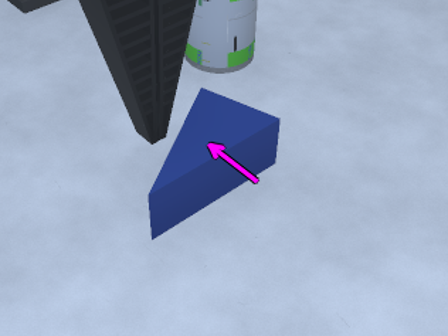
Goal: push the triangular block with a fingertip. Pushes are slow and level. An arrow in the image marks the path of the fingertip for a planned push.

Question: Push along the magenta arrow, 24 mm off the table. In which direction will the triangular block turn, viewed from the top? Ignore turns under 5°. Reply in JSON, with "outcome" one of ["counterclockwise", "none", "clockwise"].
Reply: {"outcome": "none"}

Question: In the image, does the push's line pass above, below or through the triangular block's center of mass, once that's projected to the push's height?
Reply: Through it

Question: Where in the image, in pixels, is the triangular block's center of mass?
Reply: (211, 153)
